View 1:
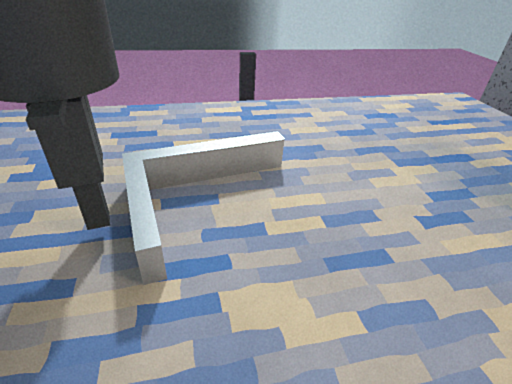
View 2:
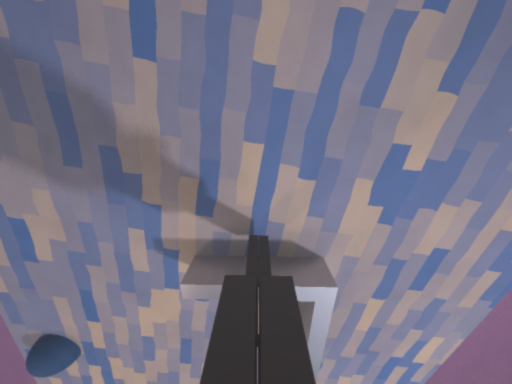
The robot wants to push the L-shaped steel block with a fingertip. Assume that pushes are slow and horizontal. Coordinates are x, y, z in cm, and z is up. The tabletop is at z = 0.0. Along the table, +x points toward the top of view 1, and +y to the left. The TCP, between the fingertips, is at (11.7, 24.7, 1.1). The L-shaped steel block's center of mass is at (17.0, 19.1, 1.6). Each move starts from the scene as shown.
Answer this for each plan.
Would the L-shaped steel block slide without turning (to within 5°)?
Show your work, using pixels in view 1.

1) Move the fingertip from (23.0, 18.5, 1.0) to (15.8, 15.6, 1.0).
Center of mass: (185, 179)
Path: (201, 152) to (223, 194)
Looking along the push, its line passes 2.8 cm left of the center of mass.
Pushing on the left turns it clockwise.
Answer: No.

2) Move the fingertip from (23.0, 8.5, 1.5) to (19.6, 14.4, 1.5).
Center of mass: (185, 179)
Path: (297, 152) to (240, 167)
The line of the push goes through the center of mass.
That leaves almost no lever to turn it.
Answer: Yes.

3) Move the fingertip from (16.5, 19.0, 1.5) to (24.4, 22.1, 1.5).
Center of mass: (185, 179)
Path: (186, 184) to (169, 140)
Looking along the push, its line passes 0.1 cm left of the center of mass.
That leaves almost no lever to turn it.
Answer: Yes.

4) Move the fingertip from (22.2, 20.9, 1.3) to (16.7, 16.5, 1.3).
Center of mass: (185, 179)
Path: (176, 153) to (214, 186)
Looking along the push, its line passes 1.8 cm left of the center of mass.
Pushing on the left turns it clockwise.
Answer: No.

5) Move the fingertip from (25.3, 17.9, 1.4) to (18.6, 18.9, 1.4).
Center of mass: (185, 179)
Path: (209, 139) to (191, 172)
The line of the push goes through the center of mass.
That leaves almost no lever to turn it.
Answer: Yes.
